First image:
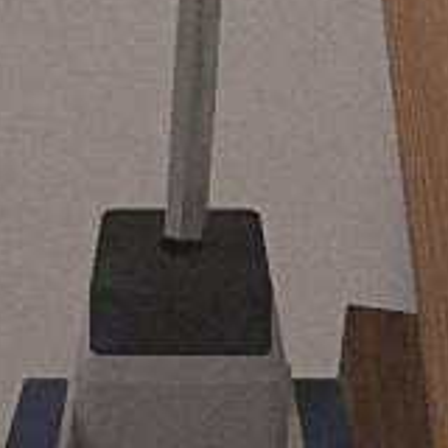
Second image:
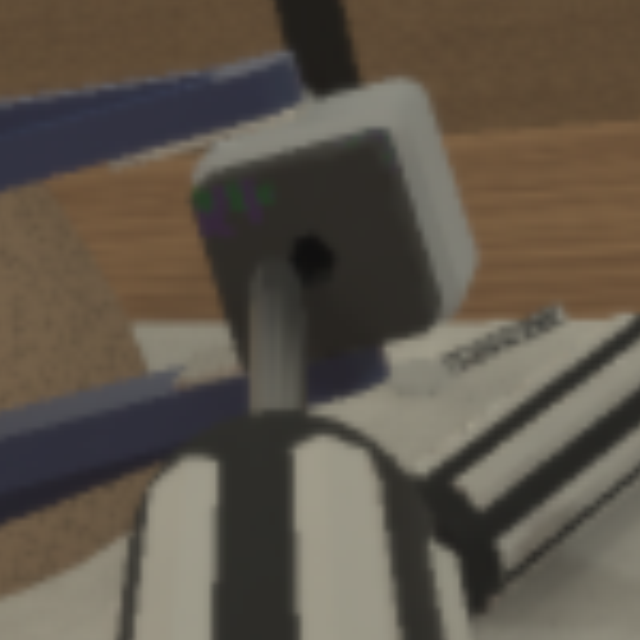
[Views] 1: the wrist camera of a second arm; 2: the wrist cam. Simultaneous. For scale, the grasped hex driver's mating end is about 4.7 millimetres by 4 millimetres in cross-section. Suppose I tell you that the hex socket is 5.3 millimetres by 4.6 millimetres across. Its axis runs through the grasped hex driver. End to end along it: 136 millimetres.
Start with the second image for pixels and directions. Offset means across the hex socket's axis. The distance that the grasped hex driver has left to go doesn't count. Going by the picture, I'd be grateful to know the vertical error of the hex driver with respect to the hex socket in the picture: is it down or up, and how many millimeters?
Down, 1.4 mm
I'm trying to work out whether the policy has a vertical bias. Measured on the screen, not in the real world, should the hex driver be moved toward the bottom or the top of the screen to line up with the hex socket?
Top
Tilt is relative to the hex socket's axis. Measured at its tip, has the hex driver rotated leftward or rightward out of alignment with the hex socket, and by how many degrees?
Leftward, 11°
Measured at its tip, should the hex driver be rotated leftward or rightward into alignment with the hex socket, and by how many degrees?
Rightward, 11°
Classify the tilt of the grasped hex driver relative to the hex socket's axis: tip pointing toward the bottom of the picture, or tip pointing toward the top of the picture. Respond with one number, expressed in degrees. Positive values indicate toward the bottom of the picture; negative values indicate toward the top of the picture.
0
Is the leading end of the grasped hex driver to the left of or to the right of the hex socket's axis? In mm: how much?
2.8 mm left
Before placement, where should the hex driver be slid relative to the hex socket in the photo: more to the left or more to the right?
It should be slid more to the right.
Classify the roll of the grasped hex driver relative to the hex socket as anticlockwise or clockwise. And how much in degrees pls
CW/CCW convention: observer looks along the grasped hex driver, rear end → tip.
Can't tell exactly from this view: probably between 36 degrees clockwise and 7 degrees clockwise. A closer look or another angle would help.
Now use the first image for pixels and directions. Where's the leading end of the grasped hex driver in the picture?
(185, 237)
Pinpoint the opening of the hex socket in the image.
(180, 245)
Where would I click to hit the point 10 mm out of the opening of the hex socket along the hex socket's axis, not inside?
(180, 154)
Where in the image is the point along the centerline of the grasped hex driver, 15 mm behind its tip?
(194, 90)
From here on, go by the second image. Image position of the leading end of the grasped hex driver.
(275, 280)
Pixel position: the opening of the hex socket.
(309, 260)
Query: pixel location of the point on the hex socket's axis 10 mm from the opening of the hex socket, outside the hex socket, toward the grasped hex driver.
(289, 291)
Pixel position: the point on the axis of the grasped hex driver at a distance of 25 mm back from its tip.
(277, 370)
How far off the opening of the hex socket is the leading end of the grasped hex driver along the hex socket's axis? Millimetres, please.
2.3 mm
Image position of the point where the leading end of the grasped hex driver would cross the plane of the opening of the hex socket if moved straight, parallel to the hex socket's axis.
(280, 273)
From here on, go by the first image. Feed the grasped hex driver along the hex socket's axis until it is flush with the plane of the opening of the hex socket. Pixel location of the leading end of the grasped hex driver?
(185, 259)
